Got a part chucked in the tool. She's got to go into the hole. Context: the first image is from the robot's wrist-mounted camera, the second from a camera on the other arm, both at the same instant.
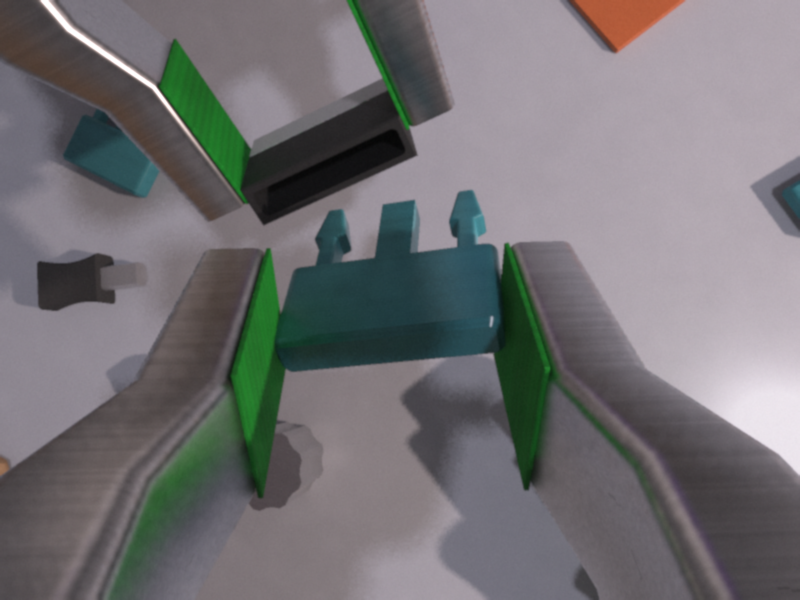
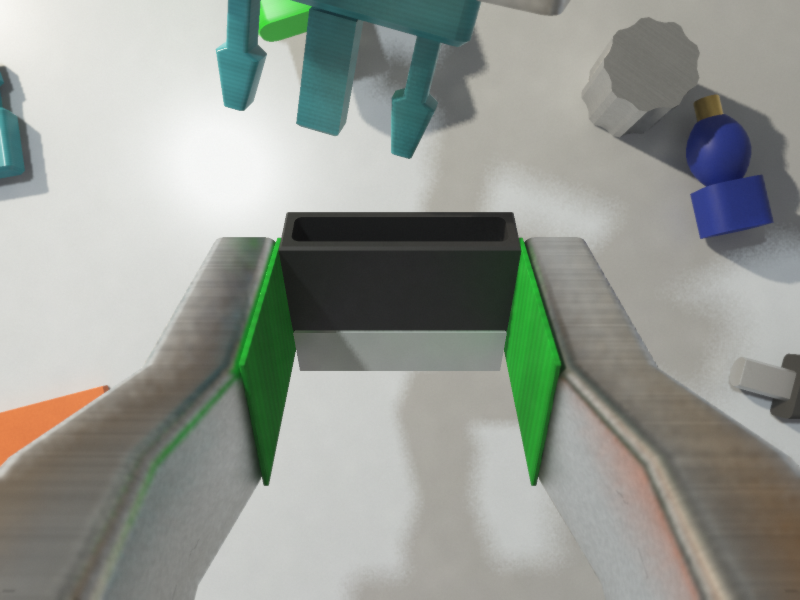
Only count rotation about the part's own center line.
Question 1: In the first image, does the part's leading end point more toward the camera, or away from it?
Away
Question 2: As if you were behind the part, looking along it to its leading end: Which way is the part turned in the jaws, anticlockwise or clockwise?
Anticlockwise
